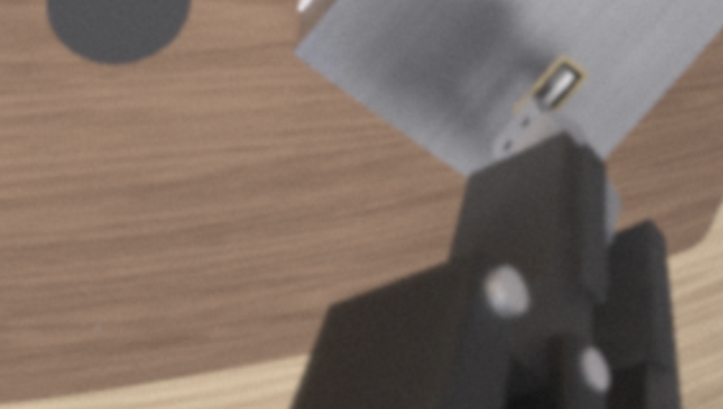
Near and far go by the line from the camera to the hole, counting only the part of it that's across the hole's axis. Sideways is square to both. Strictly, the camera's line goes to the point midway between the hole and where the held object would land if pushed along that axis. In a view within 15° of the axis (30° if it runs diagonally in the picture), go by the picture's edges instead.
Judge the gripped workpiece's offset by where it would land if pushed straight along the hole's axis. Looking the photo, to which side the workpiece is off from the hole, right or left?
Left

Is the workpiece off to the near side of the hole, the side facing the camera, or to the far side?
far

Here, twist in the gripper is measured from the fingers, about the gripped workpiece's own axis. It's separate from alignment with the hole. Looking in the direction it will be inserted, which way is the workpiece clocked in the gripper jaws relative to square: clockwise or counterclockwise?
Counterclockwise

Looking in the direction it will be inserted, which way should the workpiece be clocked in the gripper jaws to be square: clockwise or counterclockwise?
Clockwise

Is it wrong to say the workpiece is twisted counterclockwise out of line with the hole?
No

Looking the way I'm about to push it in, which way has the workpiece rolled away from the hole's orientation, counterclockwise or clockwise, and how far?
Counterclockwise, 5°.
